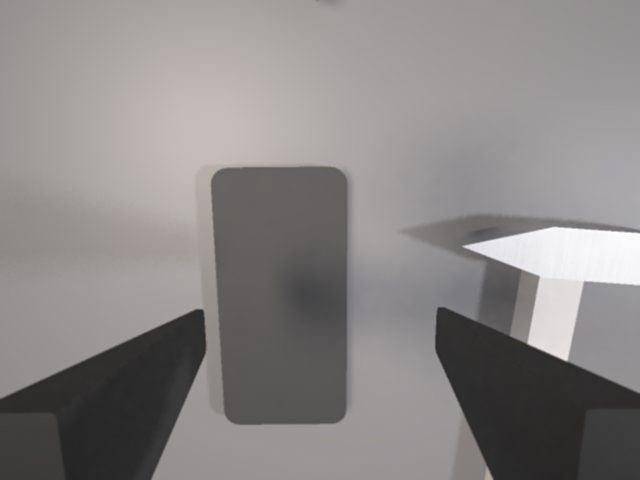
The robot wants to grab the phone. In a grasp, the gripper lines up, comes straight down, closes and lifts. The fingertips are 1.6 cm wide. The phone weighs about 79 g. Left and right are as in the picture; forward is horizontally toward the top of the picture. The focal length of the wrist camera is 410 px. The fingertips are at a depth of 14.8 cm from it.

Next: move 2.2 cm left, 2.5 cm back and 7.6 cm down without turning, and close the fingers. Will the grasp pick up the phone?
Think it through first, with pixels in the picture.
Open fingertips: (206, 316) and (355, 315)
Their height above the table: 1.2 cm
Way in: clear.
Between the pads: nothing. They close 0.3 cm short of it.
Answer: No
